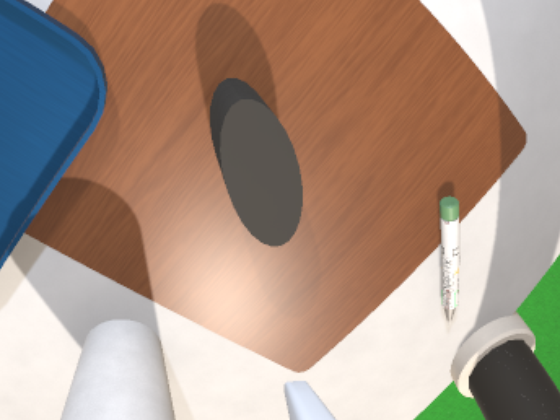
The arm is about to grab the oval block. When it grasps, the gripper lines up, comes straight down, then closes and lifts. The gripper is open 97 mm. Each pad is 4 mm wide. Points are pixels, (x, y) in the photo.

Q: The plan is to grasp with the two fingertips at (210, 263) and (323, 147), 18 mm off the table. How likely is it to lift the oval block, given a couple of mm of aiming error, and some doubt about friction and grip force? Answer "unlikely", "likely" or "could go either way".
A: could go either way
